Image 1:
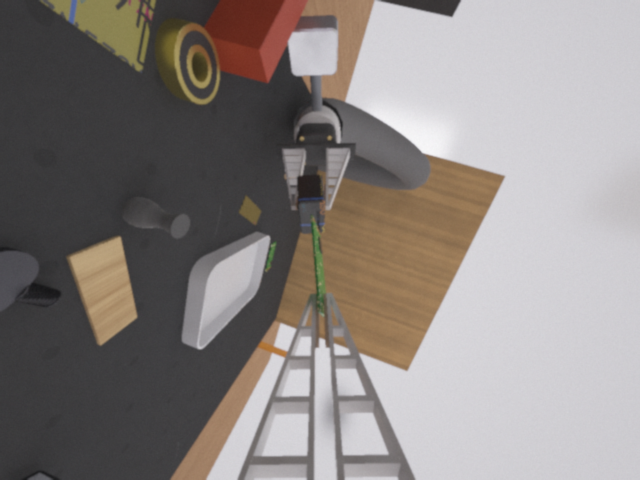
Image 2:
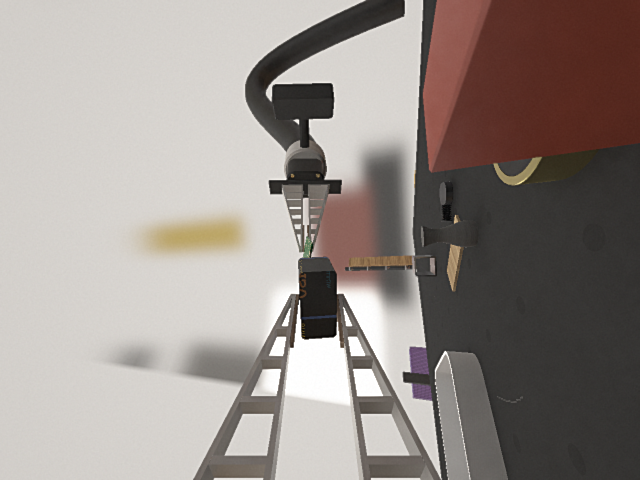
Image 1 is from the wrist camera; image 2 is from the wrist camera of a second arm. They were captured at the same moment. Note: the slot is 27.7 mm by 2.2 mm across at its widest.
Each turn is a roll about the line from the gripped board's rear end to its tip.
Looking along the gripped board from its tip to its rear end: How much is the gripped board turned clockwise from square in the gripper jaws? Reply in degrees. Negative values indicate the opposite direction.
+11
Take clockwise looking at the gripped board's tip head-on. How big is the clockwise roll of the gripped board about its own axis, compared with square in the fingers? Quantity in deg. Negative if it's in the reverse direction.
+11
